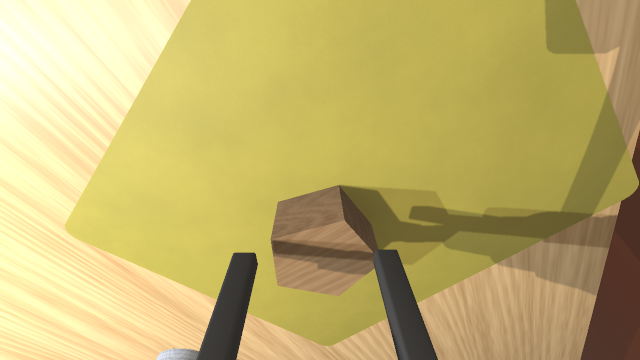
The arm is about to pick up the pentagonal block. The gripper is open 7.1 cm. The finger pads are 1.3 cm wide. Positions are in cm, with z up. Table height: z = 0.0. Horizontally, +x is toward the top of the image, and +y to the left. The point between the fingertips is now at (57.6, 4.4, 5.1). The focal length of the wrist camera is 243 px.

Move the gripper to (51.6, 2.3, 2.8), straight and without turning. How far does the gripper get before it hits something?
About 3.6 cm
